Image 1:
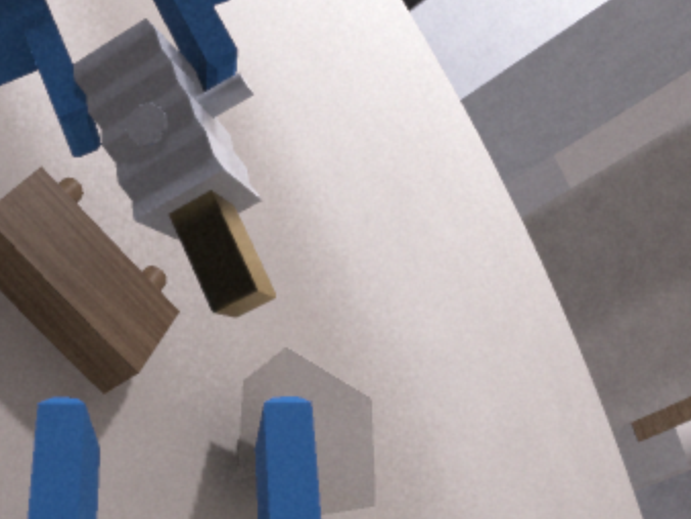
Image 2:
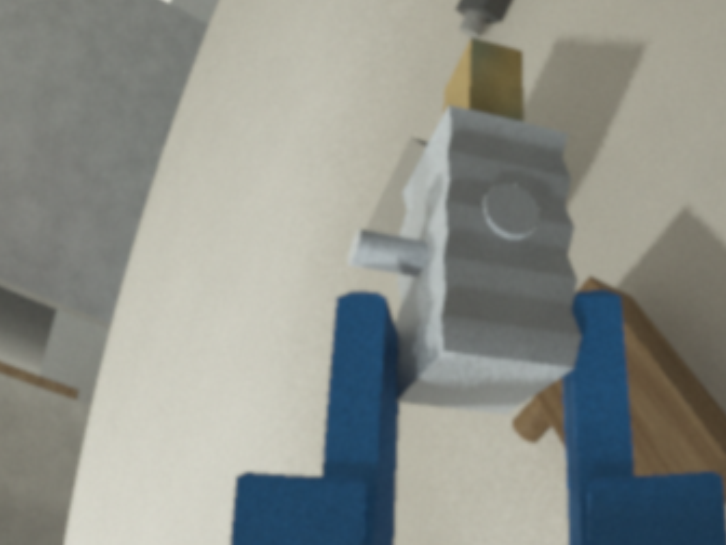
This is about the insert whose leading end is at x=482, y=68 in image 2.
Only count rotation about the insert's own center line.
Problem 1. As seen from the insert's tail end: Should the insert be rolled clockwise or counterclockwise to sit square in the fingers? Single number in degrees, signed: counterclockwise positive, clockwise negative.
22
